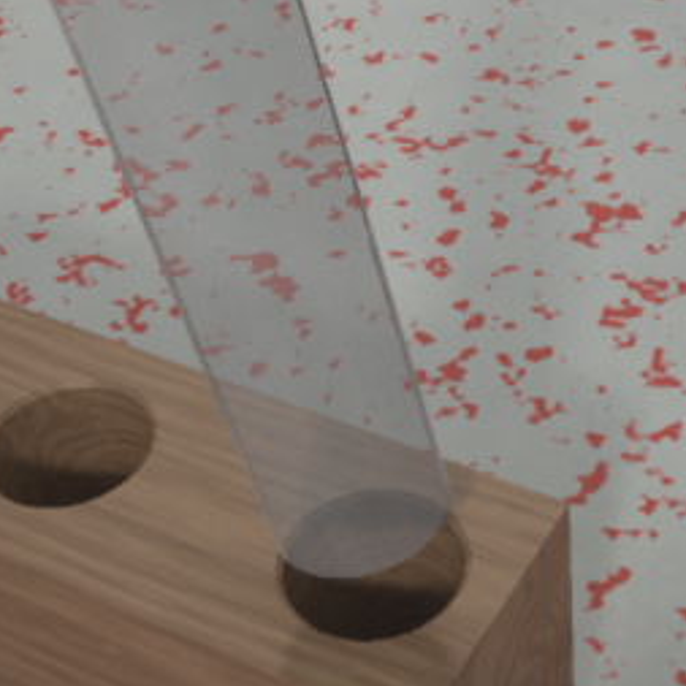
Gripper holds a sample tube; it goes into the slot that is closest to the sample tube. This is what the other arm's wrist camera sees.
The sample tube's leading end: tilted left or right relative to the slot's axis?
right
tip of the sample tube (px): (364, 517)

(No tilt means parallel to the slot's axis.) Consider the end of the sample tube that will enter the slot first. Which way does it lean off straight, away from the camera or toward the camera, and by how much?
Toward the camera, 6°
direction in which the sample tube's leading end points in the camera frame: [0.20, 0.74, 0.64]
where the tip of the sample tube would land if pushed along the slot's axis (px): (372, 561)
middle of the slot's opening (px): (373, 562)
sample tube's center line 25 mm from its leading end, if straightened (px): (337, 358)
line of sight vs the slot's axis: 40°
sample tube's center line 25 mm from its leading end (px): (304, 348)
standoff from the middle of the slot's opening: 8 mm

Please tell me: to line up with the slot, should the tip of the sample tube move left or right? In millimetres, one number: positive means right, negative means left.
0
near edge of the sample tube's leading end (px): (373, 573)
